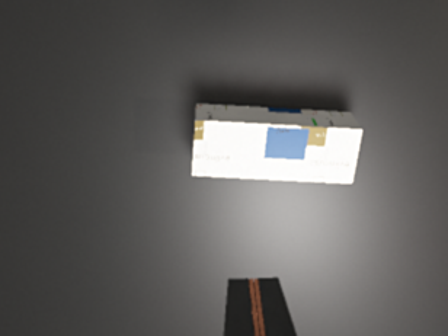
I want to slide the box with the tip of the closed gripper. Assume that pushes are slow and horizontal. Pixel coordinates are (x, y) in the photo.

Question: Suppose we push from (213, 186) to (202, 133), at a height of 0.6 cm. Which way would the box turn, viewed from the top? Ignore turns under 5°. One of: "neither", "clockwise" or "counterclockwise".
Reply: clockwise
